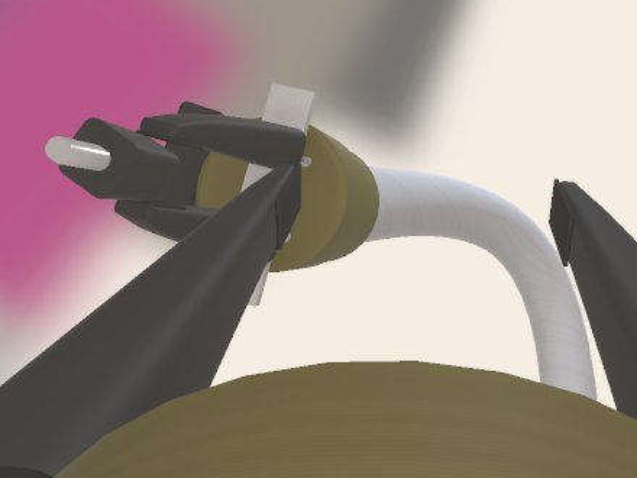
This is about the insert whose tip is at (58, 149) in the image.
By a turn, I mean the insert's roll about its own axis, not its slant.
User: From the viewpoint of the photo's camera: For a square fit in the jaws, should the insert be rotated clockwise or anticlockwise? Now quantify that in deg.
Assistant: 19 degrees anticlockwise
